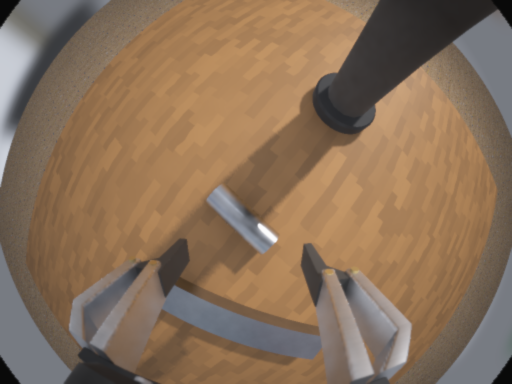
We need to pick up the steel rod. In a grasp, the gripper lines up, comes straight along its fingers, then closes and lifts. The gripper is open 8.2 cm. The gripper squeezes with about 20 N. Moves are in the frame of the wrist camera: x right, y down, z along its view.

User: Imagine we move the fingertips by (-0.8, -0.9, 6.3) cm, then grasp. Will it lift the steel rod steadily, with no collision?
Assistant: No.

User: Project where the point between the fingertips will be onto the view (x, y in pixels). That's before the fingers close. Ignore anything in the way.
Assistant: (239, 226)
